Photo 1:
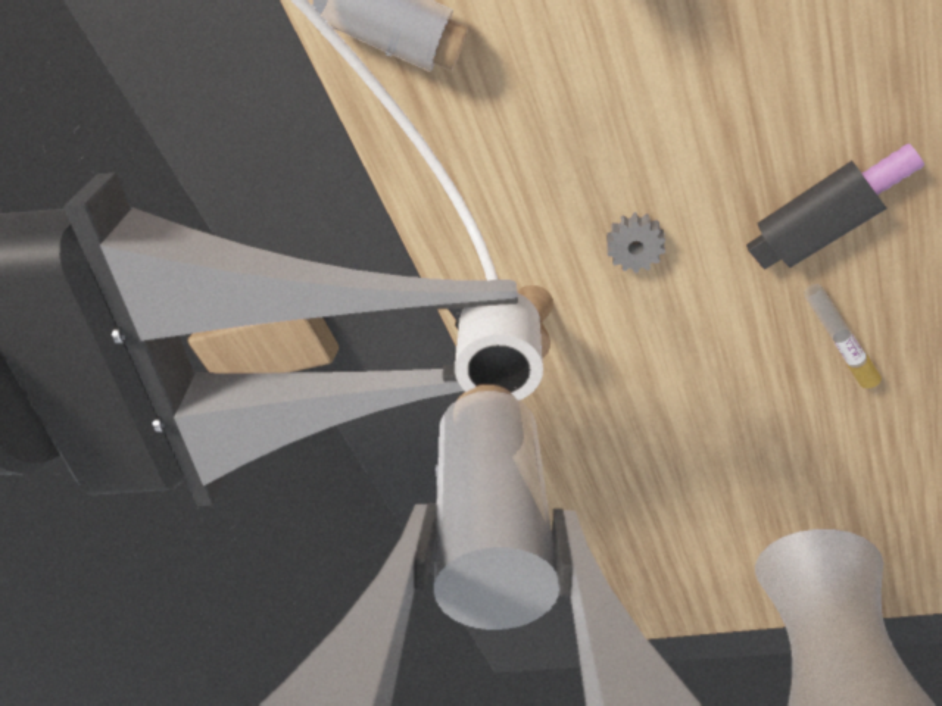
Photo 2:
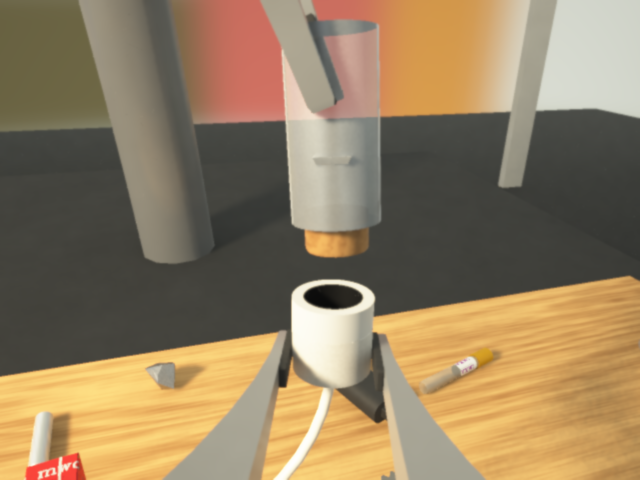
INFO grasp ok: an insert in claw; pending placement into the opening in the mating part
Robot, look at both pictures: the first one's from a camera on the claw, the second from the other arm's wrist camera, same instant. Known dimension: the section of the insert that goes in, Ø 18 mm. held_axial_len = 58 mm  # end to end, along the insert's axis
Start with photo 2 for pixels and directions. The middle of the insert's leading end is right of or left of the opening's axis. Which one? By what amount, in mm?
0.9 mm right
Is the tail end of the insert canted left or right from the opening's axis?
Left
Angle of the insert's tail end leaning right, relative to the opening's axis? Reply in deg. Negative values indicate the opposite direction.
-3
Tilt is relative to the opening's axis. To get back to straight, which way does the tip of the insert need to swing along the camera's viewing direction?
Away from the camera
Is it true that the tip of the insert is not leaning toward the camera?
No
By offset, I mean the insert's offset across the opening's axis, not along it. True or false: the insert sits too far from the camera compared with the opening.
False
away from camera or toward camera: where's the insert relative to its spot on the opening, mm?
toward camera, 3.0 mm
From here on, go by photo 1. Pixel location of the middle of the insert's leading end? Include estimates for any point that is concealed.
[487, 411]
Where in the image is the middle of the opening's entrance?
[498, 370]
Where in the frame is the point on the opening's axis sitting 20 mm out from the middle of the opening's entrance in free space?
[498, 417]
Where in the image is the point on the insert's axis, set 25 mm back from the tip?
[490, 475]
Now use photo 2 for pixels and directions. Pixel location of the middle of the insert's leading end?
[337, 248]
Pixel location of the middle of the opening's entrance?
[333, 296]
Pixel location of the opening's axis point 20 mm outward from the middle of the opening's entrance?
[334, 233]
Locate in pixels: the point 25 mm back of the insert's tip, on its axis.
[334, 160]
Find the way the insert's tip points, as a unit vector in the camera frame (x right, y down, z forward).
[0.04, 0.97, 0.26]
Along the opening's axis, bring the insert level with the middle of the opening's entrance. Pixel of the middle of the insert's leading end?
[335, 300]
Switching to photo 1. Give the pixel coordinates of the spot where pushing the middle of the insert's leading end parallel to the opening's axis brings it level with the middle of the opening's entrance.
[488, 373]
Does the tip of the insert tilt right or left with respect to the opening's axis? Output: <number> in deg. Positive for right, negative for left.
-3
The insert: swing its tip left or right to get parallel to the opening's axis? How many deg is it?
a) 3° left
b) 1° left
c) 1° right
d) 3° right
d
